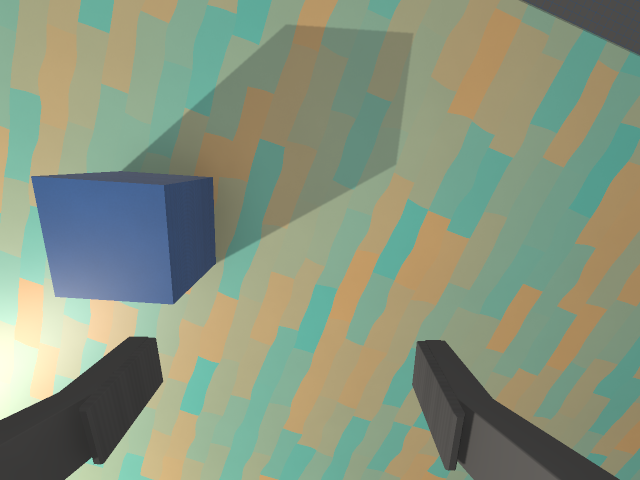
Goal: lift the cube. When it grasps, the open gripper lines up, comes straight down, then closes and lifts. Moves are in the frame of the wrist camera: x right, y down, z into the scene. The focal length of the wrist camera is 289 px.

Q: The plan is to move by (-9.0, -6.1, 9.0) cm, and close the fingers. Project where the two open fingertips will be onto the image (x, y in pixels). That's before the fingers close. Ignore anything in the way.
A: (93, 194) and (212, 195)

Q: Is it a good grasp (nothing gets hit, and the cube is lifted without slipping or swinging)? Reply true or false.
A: false

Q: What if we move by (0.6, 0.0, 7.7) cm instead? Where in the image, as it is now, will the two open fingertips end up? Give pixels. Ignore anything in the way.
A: (248, 301) and (378, 302)

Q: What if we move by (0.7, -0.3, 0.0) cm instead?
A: (184, 348) and (438, 352)

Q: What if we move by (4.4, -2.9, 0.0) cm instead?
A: (315, 255) and (570, 257)

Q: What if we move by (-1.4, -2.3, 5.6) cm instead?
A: (195, 262) and (345, 264)

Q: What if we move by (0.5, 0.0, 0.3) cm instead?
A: (181, 355) and (426, 358)

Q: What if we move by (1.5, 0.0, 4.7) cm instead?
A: (253, 315) and (413, 317)
